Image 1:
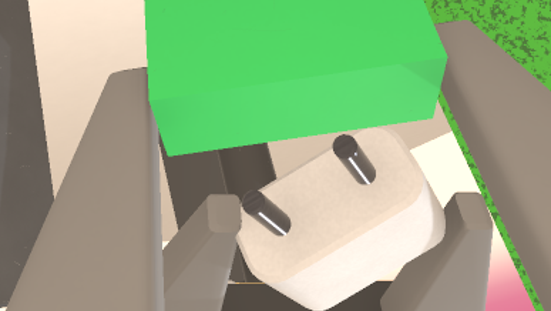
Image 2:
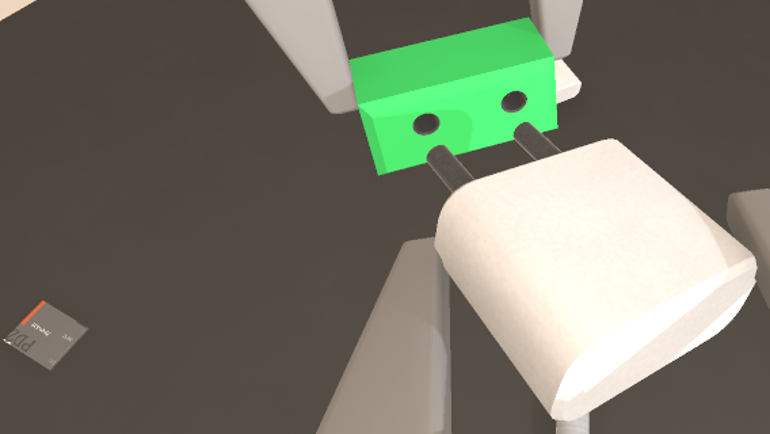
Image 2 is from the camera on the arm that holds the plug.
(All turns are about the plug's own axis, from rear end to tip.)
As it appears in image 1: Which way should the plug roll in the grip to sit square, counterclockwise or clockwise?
Clockwise
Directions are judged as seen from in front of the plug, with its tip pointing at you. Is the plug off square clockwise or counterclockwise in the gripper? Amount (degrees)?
Counterclockwise, 20°
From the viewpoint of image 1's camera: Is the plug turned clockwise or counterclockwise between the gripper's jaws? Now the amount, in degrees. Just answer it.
Counterclockwise, 20°
